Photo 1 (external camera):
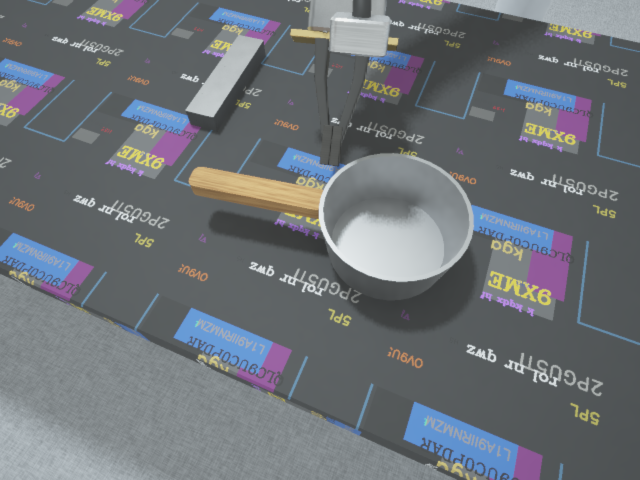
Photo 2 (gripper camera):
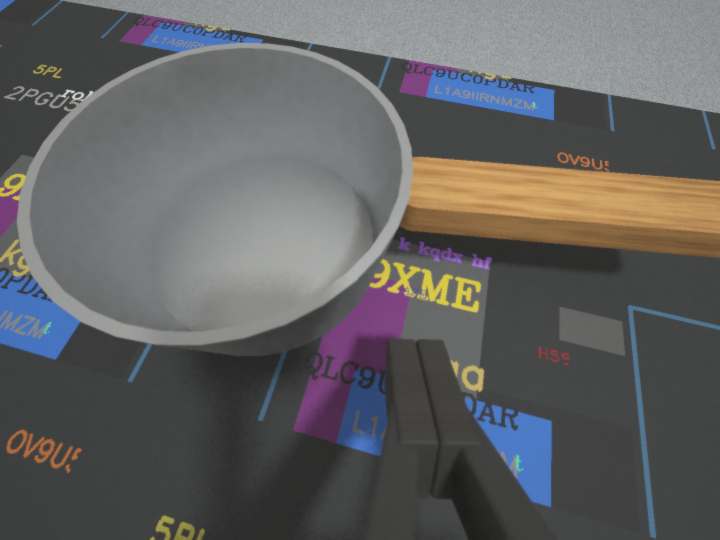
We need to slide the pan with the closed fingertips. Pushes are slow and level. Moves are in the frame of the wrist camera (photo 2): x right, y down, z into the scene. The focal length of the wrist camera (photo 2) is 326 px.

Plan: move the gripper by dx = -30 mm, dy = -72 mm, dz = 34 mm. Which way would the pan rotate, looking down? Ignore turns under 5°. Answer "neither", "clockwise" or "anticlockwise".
anticlockwise
